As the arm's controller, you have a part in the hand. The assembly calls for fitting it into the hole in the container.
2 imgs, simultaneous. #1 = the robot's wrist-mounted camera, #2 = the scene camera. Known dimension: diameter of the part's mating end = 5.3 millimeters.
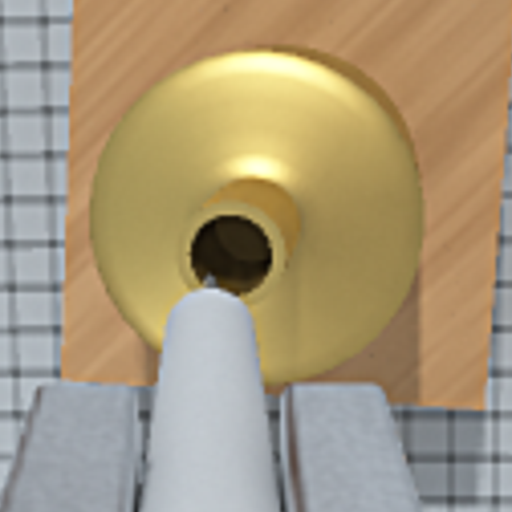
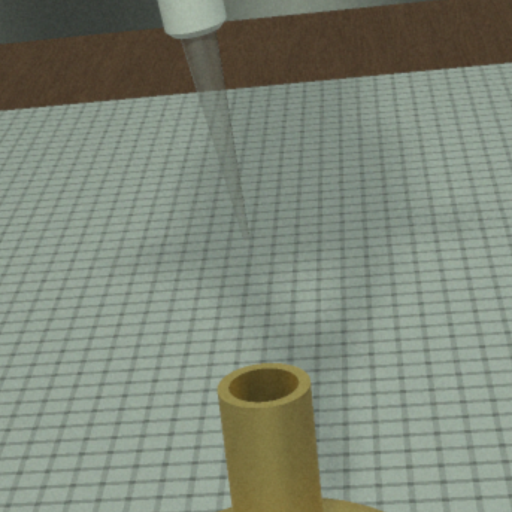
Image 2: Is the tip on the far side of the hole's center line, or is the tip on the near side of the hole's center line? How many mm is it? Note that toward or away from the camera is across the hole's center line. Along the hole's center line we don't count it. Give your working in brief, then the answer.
Tip at (246, 239), hole at (263, 384)
Gap along the axis ≈ 25.9 mm
Pushed straight in, it lands at (263, 387)
Its miss has a component of 2.3 px to the near side
Scale that way ≈ 2.95 px/mm
Offset = 2.3 / 2.95 = 0.8 mm
So: Near side, 0.8 mm

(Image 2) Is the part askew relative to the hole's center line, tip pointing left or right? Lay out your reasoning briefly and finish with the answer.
Tip at (246, 239)
30 mm back along its center line: (202, 51)
If it were straight, that would be at (225, 47)
The difference has a component of 23.3 px left
At about 6.96 px/mm, that's 23.3 / 6.96 = 3.3 mm
Its rear end leans asin(3.3 / 30) = 6° that way, so its tip points right
So: Right
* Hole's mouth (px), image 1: (230, 255)
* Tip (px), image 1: (209, 279)
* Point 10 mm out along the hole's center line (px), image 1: (223, 266)
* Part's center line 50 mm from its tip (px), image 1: (209, 366)
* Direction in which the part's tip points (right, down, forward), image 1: [-0.02, -0.18, 0.98]
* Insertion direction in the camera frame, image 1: [0.09, -0.17, 0.98]
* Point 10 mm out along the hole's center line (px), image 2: (257, 329)
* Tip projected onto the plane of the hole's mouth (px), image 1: (231, 250)
